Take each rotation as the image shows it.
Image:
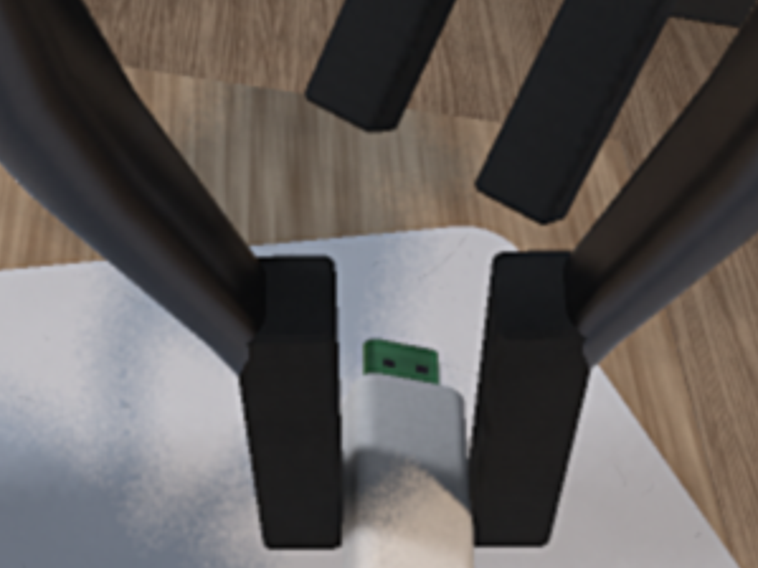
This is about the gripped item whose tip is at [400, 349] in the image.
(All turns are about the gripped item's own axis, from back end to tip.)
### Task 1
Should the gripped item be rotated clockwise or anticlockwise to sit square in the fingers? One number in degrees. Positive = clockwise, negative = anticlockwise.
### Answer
-18
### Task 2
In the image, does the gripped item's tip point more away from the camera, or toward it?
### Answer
away
